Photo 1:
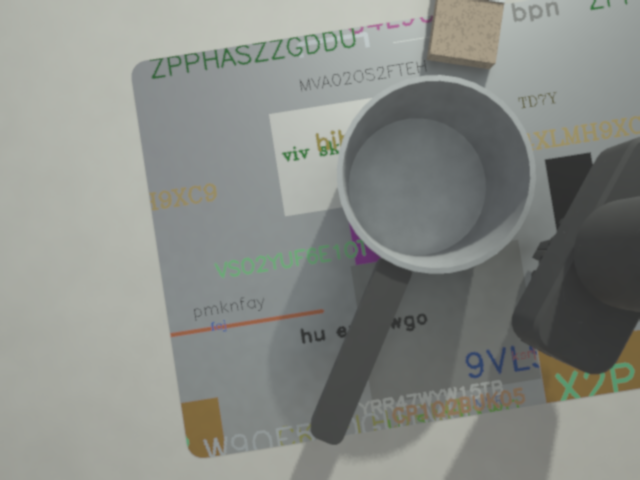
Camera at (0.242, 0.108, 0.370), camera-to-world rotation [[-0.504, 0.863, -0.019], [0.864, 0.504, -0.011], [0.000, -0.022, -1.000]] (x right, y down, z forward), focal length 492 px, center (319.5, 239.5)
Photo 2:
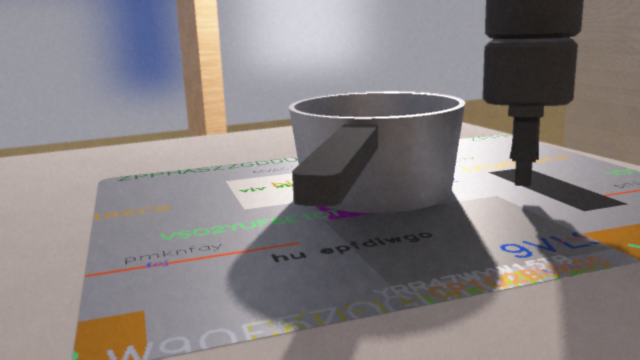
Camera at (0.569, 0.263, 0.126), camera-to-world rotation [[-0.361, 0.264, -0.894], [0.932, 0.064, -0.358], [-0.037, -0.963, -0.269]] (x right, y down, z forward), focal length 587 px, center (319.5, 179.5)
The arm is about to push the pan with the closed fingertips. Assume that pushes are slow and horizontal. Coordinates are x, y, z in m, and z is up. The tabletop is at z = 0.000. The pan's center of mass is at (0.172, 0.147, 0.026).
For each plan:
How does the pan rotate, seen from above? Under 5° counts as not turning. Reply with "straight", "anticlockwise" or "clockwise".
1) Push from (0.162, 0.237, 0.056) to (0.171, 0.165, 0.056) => straight
